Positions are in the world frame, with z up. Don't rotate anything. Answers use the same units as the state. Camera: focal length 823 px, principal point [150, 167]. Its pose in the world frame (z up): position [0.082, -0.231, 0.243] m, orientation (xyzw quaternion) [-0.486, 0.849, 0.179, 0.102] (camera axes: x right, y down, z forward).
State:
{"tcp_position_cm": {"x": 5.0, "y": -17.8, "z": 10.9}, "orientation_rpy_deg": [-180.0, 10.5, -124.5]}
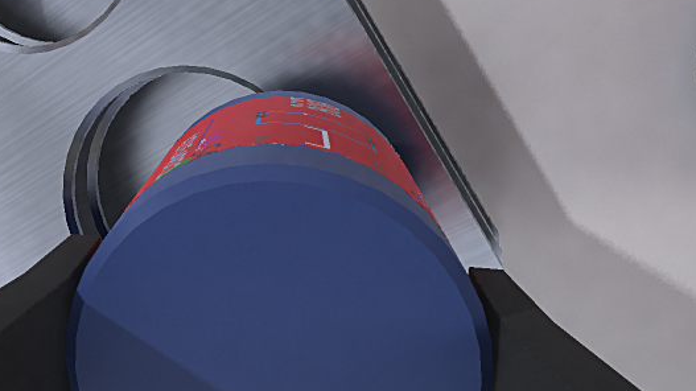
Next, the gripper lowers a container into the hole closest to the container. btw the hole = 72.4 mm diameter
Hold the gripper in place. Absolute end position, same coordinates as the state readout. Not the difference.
{"x": 5.0, "y": -17.8, "z": 10.9}
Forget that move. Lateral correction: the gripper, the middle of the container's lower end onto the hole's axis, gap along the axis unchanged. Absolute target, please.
{"x": 6.2, "y": -15.1, "z": 10.9}
